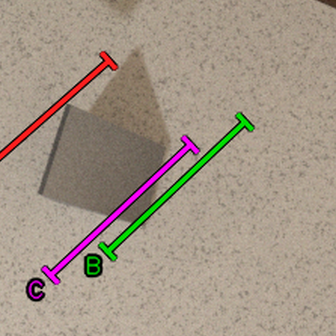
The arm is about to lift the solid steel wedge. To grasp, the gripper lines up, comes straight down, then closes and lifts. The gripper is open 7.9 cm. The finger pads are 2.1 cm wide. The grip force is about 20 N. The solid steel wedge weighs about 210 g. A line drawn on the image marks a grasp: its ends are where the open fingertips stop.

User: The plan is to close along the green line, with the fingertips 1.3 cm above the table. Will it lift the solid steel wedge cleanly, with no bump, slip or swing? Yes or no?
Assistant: No
